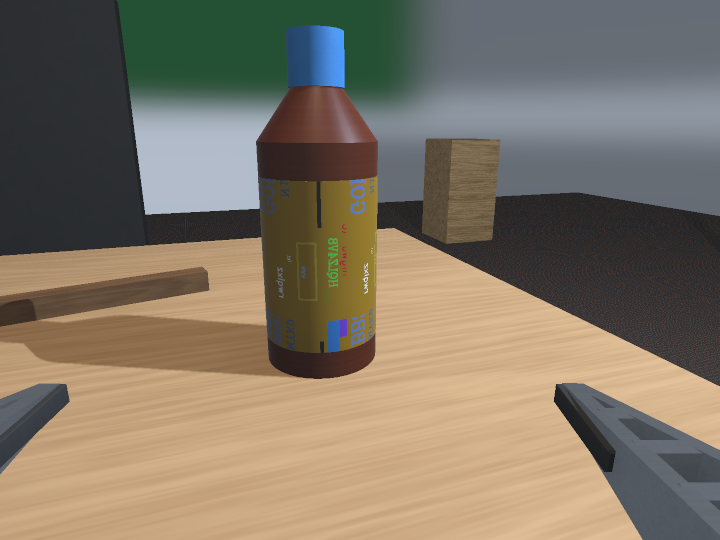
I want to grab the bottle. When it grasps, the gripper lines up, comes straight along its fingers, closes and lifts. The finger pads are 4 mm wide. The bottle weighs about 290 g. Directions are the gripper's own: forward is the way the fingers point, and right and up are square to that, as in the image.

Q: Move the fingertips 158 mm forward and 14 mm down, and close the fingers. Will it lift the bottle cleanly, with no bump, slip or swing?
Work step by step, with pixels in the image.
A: Open fingertips: (241, 260) and (436, 260)
Their height above the table: 56 mm
Way in: clear.
The fingers overlap it by 29 mm from their tips.
Width at the pads: 61 mm
Once gripped, the pads press on it about 5° from head-on.
Weight: about 290 g
Center of mass: (319, 234)
The pads can hold that.
Answer: Yes
